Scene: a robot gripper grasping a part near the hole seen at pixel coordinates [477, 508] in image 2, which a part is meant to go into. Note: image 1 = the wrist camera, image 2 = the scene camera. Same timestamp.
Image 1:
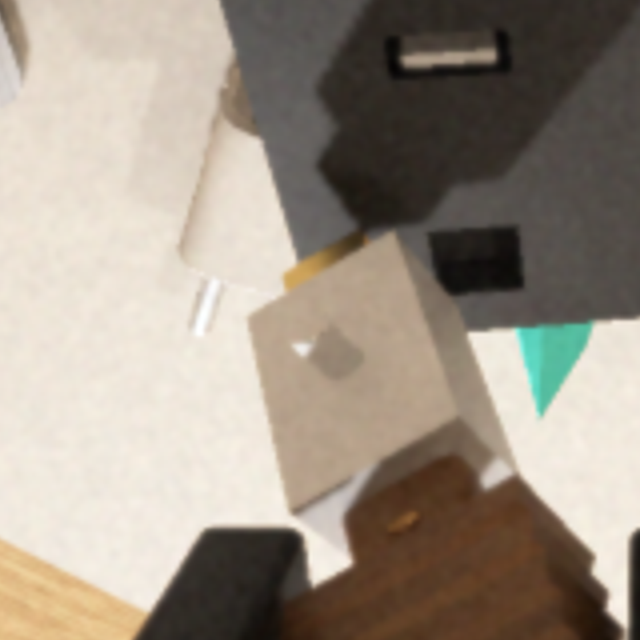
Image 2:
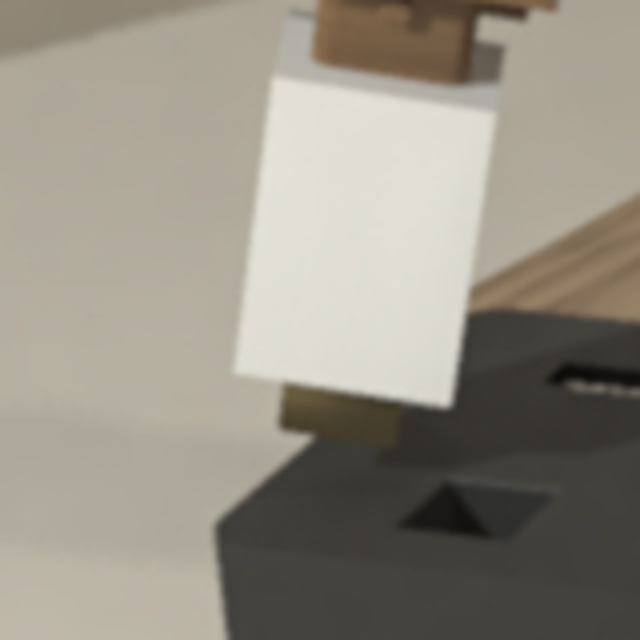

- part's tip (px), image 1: (344, 276)
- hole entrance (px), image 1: (477, 261)
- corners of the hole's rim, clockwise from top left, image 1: (428, 232), (517, 226), (524, 289), (439, 295)
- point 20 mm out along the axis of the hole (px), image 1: (482, 386)
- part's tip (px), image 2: (340, 414)
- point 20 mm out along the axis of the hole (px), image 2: (457, 291)
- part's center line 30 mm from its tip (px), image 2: (385, 100)
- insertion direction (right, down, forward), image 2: [0.07, 0.90, 0.44]
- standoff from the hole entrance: 5.4 mm
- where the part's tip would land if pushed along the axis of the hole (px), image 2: (346, 470)
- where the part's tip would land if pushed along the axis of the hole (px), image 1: (346, 244)
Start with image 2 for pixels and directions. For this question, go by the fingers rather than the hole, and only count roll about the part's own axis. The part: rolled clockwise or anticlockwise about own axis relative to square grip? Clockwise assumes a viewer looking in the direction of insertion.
anticlockwise
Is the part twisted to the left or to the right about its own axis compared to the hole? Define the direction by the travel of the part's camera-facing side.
right
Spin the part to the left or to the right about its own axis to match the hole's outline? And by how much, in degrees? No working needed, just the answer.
left, 21.9°
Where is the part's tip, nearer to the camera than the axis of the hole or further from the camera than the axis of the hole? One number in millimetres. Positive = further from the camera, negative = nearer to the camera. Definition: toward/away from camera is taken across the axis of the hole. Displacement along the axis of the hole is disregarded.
+11.0
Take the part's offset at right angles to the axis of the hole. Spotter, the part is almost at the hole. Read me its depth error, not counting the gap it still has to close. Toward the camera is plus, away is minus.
-11.0 mm
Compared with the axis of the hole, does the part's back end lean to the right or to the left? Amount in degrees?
right, 12.6°
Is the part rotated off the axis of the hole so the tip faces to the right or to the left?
left
